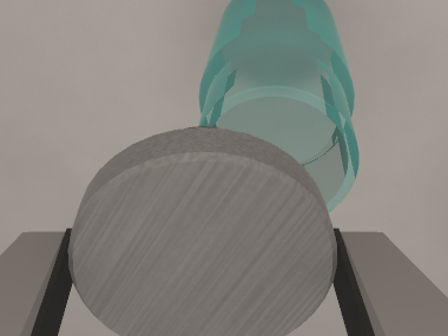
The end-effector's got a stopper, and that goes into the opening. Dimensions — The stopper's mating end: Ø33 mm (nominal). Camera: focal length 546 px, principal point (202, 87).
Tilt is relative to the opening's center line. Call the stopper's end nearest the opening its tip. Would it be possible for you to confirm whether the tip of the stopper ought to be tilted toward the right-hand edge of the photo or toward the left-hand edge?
It ought to be tilted toward the right-hand edge.

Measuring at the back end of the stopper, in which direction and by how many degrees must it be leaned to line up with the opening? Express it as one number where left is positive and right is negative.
+7°

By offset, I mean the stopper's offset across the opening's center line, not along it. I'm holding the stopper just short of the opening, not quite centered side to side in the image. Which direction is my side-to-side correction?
Rightward.

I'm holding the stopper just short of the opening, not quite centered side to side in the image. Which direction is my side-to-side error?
Leftward.

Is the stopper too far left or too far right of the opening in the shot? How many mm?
Left, 15.1 mm

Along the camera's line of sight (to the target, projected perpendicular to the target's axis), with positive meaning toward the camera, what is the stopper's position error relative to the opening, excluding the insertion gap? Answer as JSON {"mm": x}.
{"mm": 0.6}

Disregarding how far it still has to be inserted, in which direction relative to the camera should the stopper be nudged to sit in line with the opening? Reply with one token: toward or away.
away
